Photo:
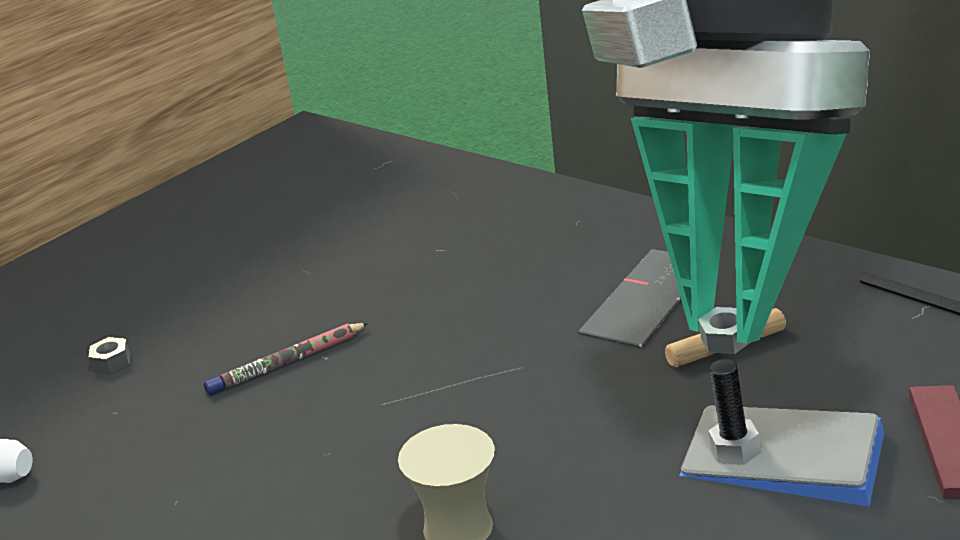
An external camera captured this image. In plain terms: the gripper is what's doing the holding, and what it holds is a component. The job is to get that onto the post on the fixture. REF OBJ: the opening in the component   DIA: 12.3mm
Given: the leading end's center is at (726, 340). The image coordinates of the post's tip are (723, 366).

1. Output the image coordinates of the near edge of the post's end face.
(724, 373)

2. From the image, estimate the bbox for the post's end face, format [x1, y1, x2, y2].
[709, 358, 736, 374]

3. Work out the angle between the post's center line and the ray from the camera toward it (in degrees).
56.6 degrees

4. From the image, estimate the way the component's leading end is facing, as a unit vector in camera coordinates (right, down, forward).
[0.20, 0.84, 0.50]

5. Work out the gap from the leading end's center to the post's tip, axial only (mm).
10.2 mm

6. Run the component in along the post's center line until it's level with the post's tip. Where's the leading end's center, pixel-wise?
(729, 360)

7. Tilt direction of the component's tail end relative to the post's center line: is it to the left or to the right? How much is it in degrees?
Right, 1.0 degrees

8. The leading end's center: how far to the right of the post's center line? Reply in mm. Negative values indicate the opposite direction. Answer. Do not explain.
3.1

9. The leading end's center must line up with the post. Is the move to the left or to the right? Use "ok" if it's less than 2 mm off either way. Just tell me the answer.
Left

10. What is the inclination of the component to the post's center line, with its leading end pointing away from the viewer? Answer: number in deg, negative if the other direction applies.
3.1

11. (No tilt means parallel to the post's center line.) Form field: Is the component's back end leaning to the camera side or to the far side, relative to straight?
The back end leans 3.1° to the camera side.

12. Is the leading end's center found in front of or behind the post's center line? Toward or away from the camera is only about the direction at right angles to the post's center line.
Behind

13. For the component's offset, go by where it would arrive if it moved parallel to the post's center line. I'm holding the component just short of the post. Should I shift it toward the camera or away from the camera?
I should shift it toward the camera.

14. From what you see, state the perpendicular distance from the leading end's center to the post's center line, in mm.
5.0 mm
